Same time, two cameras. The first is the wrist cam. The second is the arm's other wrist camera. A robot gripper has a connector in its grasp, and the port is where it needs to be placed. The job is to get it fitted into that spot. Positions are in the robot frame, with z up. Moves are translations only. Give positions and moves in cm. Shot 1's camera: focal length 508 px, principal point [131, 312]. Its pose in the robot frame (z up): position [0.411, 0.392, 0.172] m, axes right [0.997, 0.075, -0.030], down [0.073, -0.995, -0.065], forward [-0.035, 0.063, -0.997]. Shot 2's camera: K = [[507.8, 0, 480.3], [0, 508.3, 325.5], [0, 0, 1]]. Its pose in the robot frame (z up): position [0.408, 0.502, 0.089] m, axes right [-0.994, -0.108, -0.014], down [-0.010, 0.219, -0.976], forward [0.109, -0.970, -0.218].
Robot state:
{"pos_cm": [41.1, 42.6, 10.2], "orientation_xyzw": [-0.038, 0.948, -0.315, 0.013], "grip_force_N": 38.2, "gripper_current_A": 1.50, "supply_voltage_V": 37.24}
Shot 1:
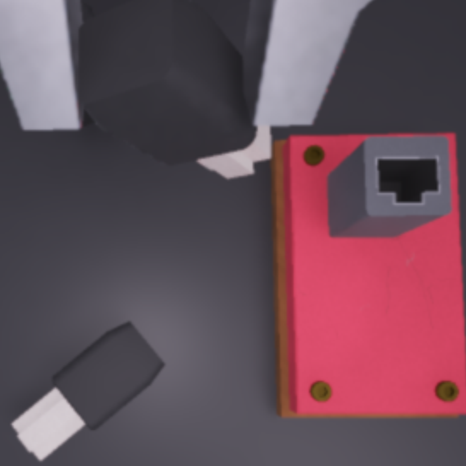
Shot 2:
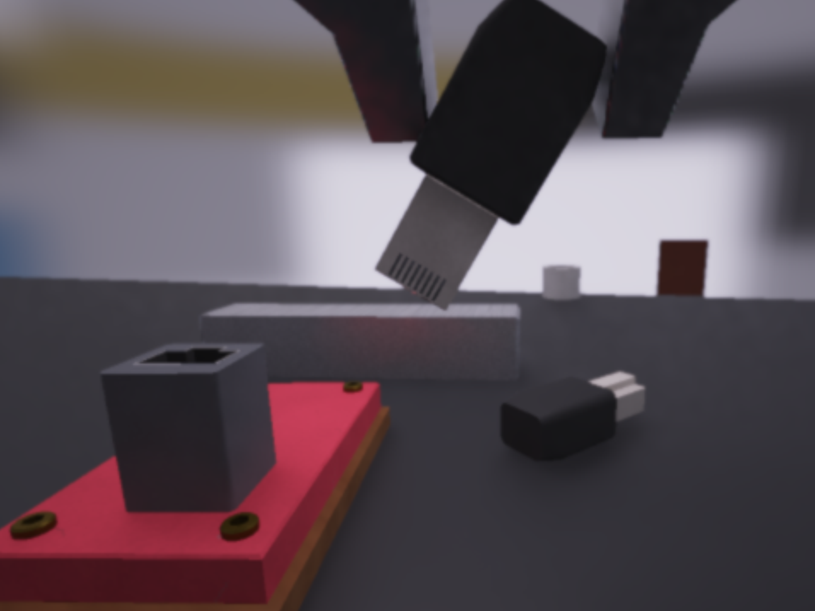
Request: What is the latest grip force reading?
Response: 38.2 N
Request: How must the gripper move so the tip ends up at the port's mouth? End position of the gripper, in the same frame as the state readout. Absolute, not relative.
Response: [44.7, 42.7, 9.1]
